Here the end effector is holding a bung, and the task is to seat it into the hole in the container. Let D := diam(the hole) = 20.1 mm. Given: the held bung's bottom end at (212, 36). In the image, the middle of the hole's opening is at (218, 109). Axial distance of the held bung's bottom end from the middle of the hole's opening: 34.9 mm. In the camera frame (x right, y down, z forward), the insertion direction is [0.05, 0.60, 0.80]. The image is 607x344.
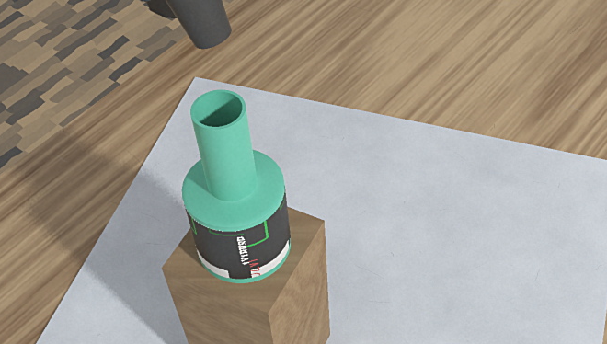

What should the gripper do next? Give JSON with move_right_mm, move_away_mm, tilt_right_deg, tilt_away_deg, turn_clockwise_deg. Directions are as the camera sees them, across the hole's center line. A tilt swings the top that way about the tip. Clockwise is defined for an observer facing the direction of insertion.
{"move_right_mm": -3.2, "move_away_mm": -2.6, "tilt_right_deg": 14, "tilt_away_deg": -11, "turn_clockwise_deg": 0}
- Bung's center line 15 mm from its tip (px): (196, 2)
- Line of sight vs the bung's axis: 62 degrees
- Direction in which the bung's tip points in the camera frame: [0.32, 0.67, 0.67]
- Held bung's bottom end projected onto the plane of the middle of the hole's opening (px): (224, 103)
